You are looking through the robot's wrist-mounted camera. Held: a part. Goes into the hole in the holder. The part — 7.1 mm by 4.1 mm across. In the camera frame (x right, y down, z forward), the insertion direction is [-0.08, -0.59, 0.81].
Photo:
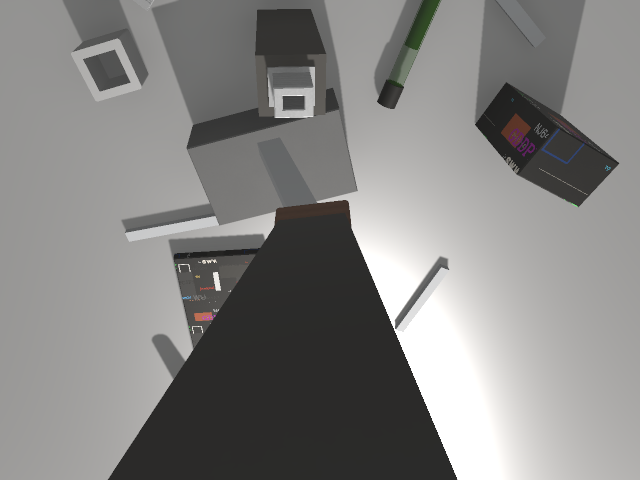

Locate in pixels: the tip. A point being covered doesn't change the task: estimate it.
(269, 146)
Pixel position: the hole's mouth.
(293, 102)
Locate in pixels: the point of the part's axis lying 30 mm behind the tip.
(291, 189)
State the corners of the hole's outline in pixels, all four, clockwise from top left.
(282, 96), (304, 96), (304, 109), (283, 109)
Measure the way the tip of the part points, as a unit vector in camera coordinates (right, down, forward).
[-0.26, -0.53, 0.80]
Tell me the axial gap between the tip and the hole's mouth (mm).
41.8 mm
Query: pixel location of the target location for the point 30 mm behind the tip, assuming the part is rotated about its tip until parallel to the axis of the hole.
(270, 195)
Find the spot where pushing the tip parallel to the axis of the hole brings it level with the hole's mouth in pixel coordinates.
(268, 98)
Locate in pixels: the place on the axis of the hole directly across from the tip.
(300, 151)
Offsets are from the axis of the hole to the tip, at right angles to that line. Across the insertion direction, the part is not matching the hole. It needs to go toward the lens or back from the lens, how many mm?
Back from the lens, 2.4 mm.
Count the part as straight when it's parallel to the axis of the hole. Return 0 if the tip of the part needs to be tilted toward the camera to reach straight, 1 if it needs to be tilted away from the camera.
0
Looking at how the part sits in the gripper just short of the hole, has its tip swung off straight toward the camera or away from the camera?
Its tip has swung 2° away from the camera.
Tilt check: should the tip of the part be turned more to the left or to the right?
right
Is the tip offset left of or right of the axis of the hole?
Left
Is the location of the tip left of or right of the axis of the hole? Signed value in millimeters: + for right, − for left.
-9.2
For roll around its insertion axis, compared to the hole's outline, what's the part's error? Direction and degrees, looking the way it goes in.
Counterclockwise 8°
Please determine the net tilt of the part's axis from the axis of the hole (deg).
11°
